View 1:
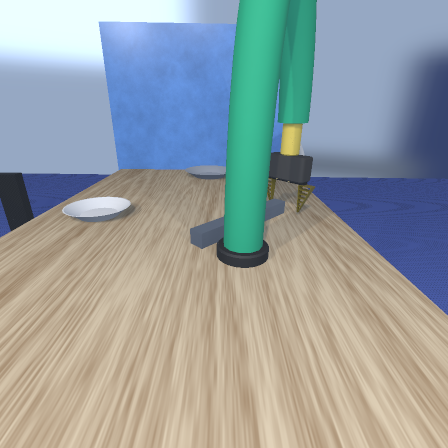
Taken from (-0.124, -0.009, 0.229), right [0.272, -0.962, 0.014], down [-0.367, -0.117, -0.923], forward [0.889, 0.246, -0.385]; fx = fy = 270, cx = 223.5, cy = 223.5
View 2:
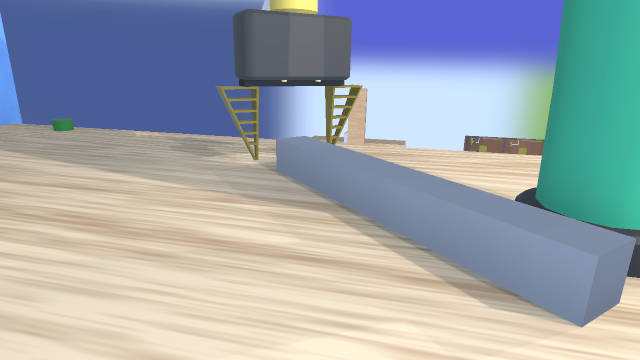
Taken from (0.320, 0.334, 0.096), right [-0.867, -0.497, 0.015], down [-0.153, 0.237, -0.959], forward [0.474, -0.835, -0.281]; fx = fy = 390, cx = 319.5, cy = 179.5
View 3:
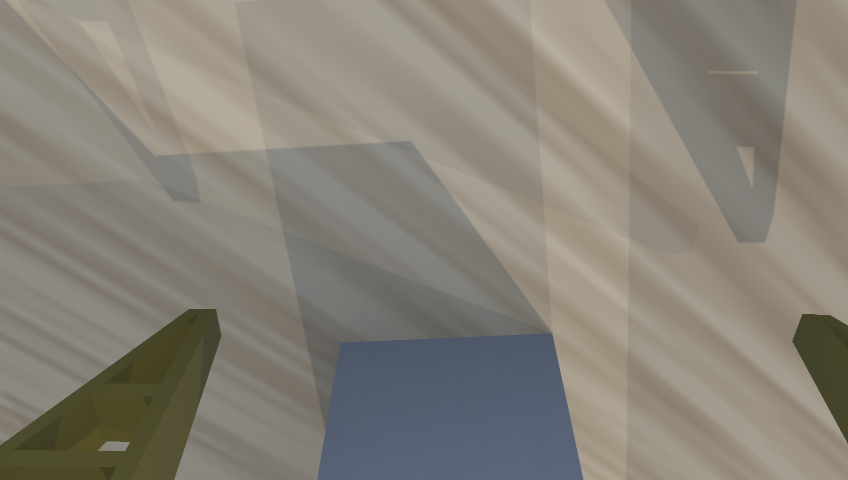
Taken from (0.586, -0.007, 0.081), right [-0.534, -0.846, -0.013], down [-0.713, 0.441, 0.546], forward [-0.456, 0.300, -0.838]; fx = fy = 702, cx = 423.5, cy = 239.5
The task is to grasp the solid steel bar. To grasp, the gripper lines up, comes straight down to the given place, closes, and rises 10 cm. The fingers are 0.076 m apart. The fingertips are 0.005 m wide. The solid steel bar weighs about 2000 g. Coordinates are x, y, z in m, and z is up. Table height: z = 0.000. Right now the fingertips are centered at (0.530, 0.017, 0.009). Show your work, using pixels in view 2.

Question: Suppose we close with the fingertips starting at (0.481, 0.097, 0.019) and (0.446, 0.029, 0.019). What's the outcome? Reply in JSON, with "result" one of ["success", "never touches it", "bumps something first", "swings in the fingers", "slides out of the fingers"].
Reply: Open fingertips: (290, 171) and (367, 159)
Their height above the table: 0.019 m
Way in: clear.
The fingers overlap it by 0.011 m from their tips.
Width at the pads: 0.031 m
Once gripped, the pads press on it head-on.
Weight: about 2000 g
Center of mass: (384, 190), 0.064 m horizontally from the middle of where it's gripped
That's more twist than the pads can resist.
Answer: {"result": "swings in the fingers"}
